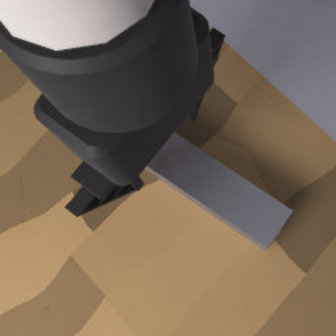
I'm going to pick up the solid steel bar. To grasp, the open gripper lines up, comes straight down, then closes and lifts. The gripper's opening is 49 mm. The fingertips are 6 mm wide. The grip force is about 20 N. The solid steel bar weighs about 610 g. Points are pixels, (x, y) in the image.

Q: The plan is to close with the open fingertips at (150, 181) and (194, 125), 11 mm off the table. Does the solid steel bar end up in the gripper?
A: Yes
